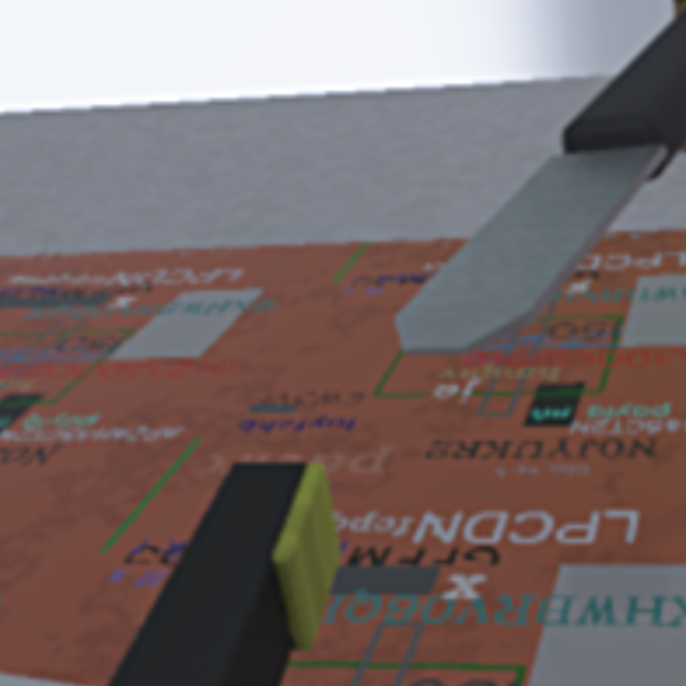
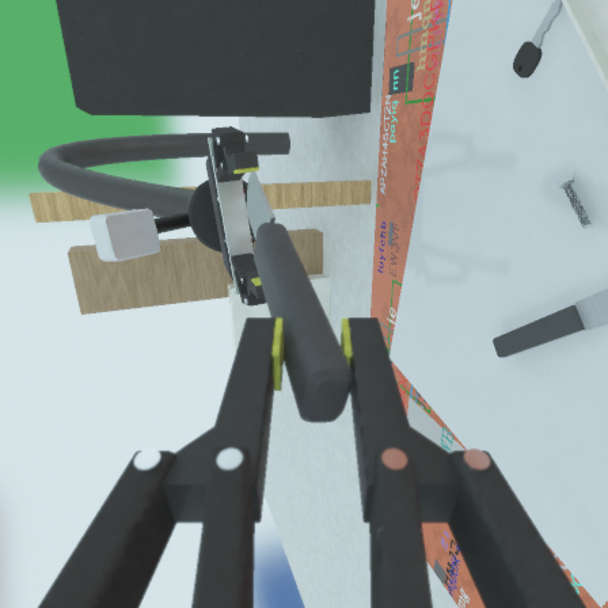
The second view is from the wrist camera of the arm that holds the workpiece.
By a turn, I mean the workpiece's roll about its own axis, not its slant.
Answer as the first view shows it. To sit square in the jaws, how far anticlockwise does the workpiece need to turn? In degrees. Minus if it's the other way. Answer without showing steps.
-12
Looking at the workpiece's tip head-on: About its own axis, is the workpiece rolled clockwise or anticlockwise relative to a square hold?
Anticlockwise
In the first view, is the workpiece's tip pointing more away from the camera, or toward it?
Toward
